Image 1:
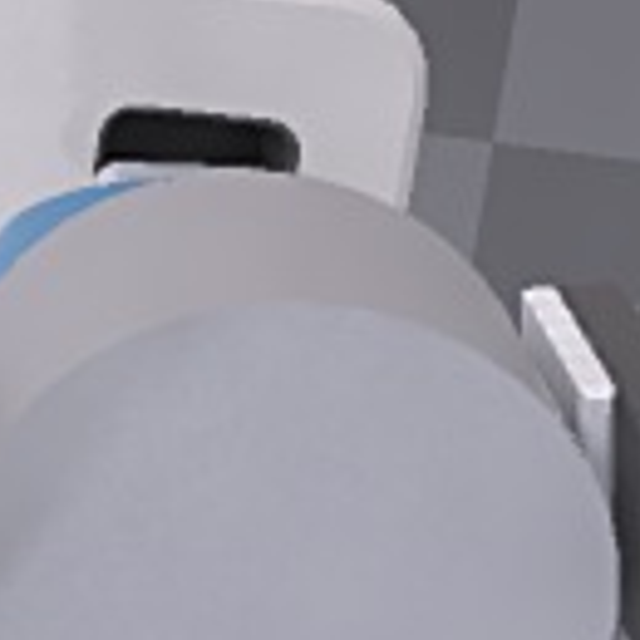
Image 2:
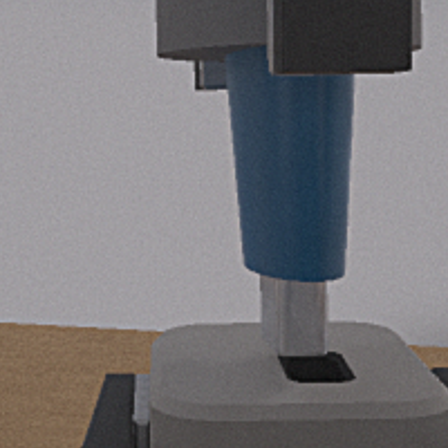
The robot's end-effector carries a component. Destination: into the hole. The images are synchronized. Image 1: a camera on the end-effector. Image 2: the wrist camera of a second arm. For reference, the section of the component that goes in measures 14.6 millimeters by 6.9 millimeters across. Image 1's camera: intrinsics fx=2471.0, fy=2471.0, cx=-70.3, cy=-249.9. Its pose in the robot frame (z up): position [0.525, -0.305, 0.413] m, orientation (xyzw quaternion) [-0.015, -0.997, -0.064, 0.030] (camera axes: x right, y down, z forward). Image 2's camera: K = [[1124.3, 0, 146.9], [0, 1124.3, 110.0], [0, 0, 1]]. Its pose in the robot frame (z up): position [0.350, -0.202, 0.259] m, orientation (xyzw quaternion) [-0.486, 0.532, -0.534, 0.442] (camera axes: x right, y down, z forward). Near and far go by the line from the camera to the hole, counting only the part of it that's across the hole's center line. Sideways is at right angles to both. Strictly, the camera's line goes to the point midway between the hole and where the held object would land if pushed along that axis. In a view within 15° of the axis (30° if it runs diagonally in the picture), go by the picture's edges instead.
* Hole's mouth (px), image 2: [315, 366]
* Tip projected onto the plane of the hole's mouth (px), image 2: [294, 364]
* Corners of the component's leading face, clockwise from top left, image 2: [260, 337], [306, 335], [330, 355], [279, 357]
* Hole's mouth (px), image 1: [196, 163]
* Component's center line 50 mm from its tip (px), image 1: [261, 510]
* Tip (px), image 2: [294, 345]
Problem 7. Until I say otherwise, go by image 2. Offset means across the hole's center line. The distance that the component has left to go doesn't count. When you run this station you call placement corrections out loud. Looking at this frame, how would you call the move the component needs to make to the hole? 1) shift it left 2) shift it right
2
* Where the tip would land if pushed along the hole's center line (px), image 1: [177, 192]
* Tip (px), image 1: [181, 204]
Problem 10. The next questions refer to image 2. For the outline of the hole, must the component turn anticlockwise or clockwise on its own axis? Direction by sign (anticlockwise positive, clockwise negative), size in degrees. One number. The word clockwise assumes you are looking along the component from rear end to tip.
-5
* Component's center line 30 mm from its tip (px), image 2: [288, 121]
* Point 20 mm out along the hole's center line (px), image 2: [313, 215]
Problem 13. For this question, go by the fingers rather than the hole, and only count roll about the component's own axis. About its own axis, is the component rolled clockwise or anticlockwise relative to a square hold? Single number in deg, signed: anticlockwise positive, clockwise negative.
-5
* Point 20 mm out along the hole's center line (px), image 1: [238, 261]
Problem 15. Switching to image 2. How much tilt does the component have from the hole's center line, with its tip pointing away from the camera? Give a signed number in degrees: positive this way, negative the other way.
-3
